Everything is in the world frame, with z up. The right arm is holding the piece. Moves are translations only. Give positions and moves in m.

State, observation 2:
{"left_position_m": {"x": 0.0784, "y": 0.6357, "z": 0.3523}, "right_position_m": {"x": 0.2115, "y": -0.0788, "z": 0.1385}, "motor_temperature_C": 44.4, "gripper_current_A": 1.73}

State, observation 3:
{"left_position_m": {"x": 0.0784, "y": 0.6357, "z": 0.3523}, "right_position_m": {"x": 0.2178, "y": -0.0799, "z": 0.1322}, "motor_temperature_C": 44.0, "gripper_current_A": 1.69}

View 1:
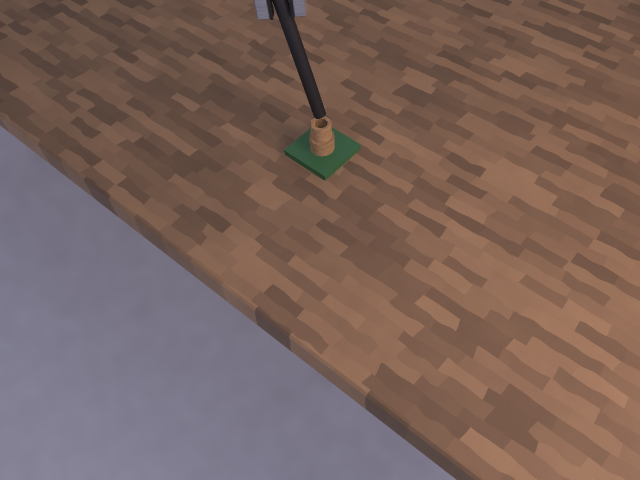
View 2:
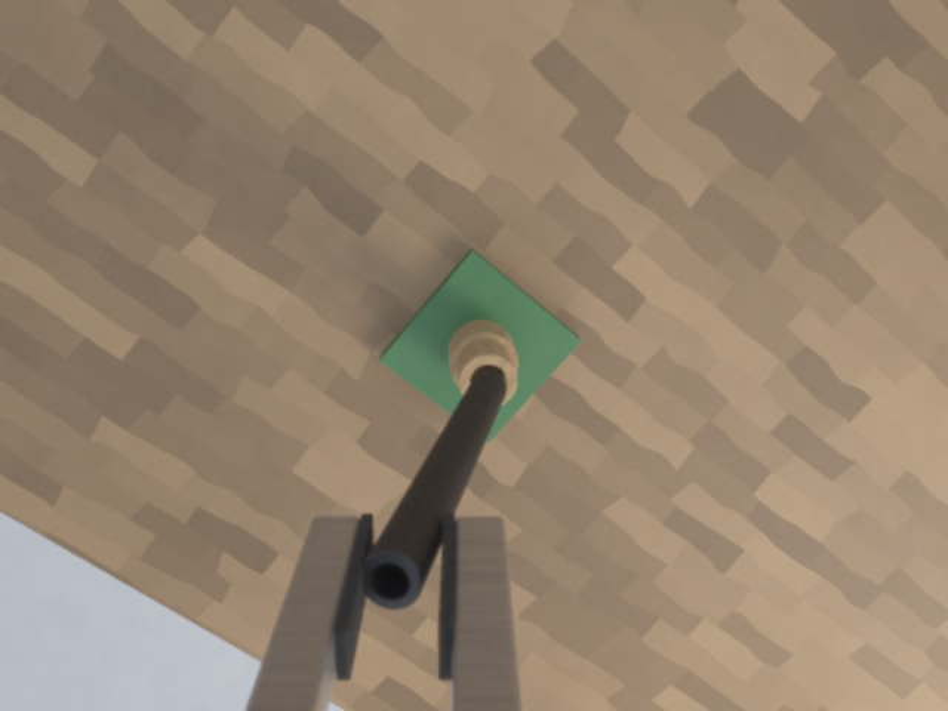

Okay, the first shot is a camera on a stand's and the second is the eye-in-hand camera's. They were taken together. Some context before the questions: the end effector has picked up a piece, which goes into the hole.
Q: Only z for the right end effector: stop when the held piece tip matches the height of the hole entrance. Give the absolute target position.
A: {"x": 0.2178, "y": -0.0799, "z": 0.1241}
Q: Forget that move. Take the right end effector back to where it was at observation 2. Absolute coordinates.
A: {"x": 0.2115, "y": -0.0788, "z": 0.1385}
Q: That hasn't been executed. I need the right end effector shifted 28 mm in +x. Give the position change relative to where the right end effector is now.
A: {"x": 0.0280, "y": 0.0000, "z": 0.0000}
